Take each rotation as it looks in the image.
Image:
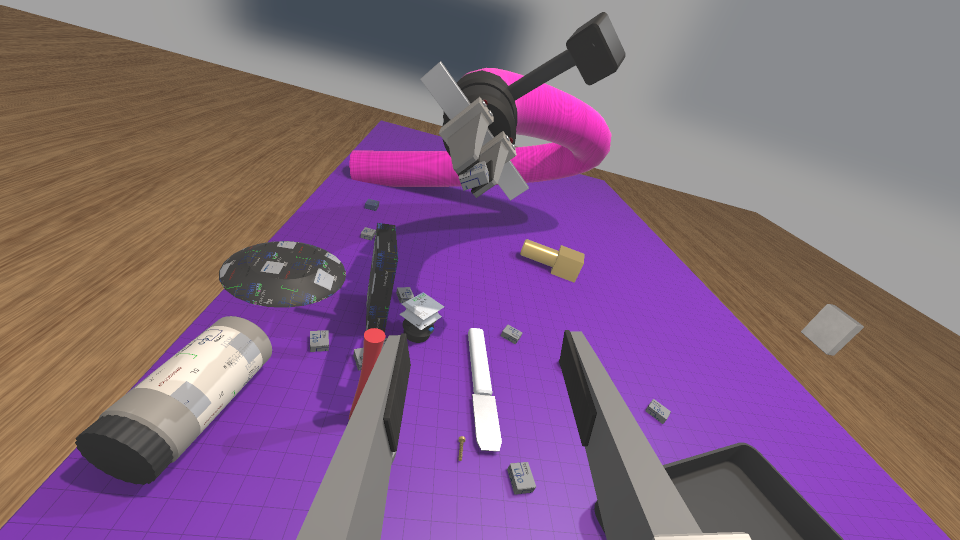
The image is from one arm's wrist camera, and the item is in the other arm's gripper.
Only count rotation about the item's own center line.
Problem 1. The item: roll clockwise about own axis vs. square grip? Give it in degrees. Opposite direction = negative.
18
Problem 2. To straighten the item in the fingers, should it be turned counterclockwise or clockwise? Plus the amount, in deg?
18 deg counterclockwise
